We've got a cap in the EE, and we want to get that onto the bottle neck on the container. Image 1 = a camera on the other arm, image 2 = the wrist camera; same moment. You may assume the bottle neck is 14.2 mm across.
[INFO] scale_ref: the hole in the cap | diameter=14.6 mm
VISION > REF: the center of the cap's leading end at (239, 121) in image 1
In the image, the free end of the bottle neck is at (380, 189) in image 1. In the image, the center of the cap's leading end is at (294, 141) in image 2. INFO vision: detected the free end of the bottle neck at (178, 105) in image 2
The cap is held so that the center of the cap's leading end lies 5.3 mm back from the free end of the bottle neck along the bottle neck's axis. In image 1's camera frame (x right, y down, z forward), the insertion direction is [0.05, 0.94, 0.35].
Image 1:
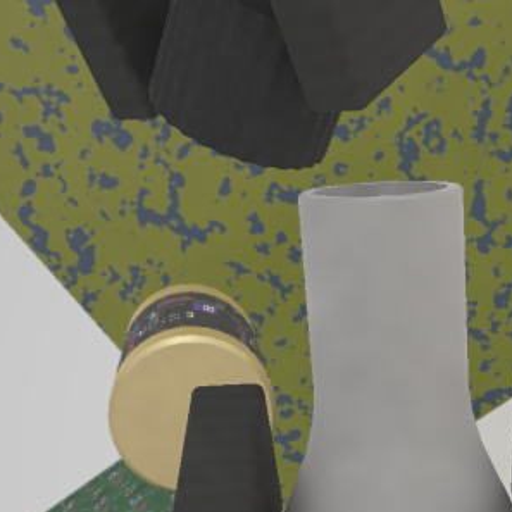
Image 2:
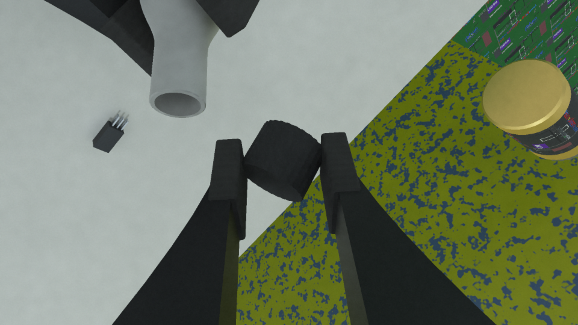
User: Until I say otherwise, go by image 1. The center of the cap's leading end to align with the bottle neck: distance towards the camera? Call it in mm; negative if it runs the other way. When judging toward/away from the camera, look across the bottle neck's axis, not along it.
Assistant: 30.7
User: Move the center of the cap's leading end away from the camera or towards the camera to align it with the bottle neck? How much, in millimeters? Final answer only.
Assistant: Towards, 30.7 mm
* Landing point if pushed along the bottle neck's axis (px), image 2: (293, 125)
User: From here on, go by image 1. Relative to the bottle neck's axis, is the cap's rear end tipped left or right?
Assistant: Right
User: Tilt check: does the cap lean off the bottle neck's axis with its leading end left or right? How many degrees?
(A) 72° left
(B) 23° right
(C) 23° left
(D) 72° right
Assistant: C
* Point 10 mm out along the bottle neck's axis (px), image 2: (175, 139)
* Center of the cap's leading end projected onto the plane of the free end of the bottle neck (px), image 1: (244, 170)
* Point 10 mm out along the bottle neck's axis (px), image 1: (373, 64)
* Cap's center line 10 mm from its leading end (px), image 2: (278, 169)
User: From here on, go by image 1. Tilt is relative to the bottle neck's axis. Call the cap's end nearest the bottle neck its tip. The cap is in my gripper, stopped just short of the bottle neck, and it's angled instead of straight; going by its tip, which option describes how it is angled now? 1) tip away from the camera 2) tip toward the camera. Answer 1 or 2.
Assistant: 1
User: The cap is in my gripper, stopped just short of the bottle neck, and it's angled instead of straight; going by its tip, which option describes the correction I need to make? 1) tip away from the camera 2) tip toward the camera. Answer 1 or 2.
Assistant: 2
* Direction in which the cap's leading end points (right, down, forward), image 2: [0.46, -0.83, 0.33]
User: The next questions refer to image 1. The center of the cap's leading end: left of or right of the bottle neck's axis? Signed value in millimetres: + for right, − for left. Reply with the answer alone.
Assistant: -13.0
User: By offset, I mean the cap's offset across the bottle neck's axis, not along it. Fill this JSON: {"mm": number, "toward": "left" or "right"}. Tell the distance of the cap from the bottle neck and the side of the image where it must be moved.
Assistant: {"mm": 13.0, "toward": "right"}
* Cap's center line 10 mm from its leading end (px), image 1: (266, 34)
